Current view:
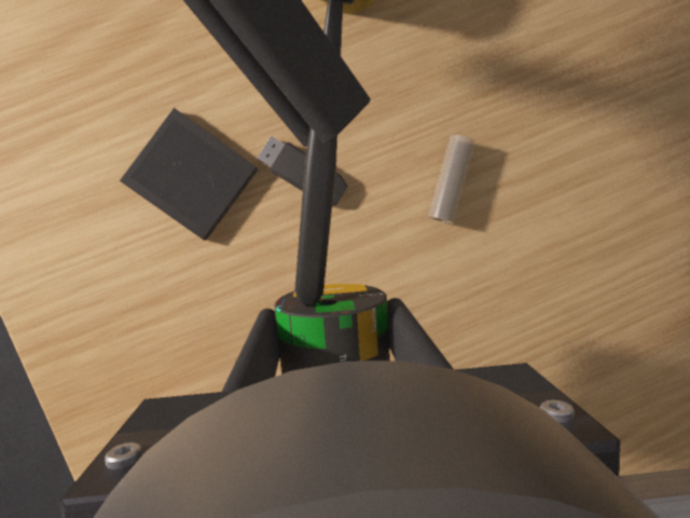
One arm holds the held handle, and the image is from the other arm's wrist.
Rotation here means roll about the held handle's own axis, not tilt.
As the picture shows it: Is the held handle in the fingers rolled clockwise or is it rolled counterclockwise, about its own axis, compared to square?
Clockwise
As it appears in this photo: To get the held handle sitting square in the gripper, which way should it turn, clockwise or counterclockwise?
Counterclockwise
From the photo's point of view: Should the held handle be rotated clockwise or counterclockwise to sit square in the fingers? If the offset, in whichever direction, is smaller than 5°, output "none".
Counterclockwise
